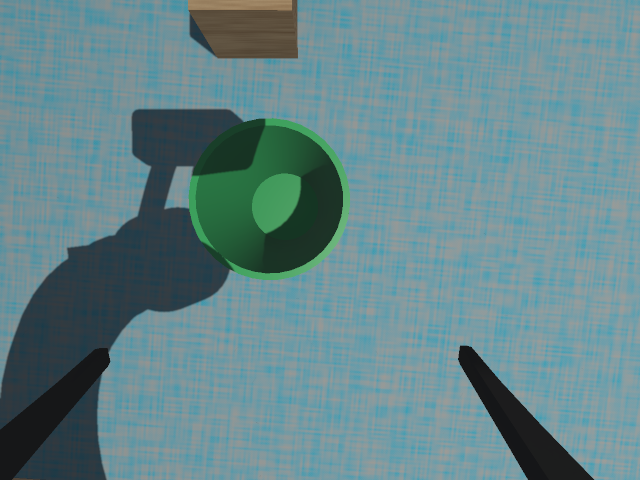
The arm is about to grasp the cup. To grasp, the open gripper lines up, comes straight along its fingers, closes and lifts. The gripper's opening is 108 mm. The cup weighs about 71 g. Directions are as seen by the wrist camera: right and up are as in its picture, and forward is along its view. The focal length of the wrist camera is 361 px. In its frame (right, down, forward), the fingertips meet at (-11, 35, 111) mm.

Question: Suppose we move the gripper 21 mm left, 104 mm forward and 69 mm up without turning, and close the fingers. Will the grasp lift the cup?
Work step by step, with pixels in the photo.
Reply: Open fingertips: (176, 183) and (357, 183)
Their height above the table: 60 mm
Way in: clear.
The fingers overlap it by 36 mm from their tips.
Width at the pads: 80 mm
Once gripped, the pads press on it head-on.
Weight: about 71 g
Center of mass: (279, 204)
The pads can hold that.
Answer: Yes
